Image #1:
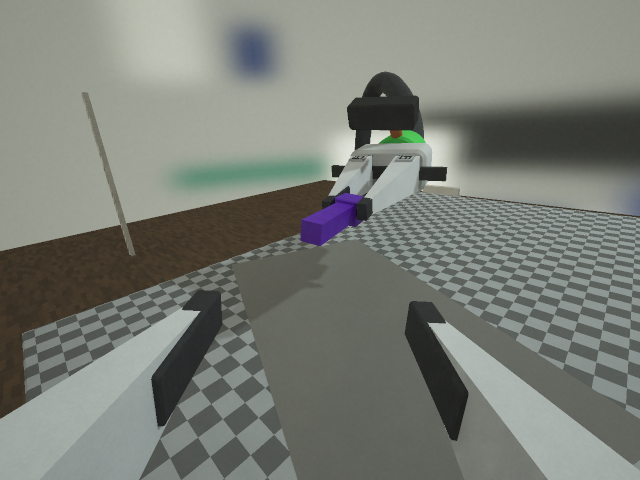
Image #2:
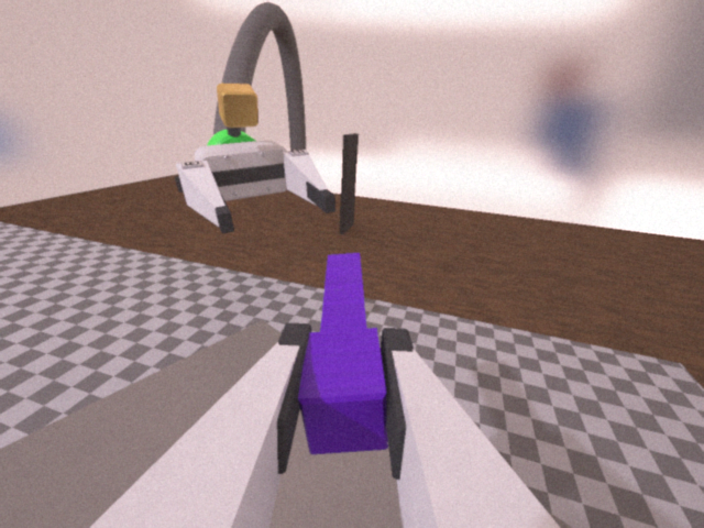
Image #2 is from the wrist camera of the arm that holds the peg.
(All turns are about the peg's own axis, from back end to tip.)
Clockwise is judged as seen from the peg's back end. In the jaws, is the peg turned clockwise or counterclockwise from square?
counterclockwise
